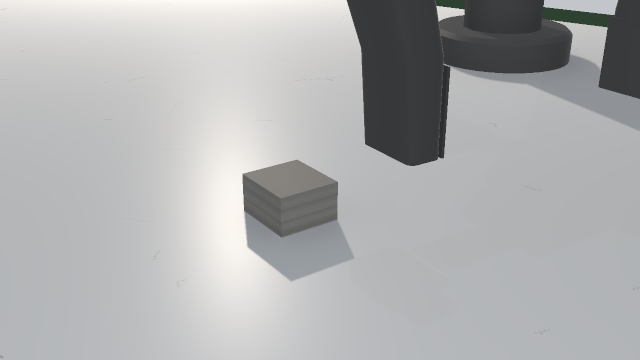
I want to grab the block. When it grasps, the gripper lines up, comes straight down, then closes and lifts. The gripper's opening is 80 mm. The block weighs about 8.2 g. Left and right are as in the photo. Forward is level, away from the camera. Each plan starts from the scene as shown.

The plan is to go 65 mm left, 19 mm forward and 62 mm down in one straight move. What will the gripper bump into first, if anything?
The table

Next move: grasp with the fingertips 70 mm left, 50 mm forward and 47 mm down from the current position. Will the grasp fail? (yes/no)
no

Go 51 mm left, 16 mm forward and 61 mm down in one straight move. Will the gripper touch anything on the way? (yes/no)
yes

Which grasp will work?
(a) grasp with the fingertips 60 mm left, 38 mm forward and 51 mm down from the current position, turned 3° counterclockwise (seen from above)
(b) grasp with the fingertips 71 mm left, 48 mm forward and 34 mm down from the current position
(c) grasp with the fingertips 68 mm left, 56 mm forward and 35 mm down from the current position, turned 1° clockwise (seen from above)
(a)

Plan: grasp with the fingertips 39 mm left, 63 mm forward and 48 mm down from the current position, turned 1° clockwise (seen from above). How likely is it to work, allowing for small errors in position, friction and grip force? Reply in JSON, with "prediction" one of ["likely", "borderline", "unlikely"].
{"prediction": "unlikely"}
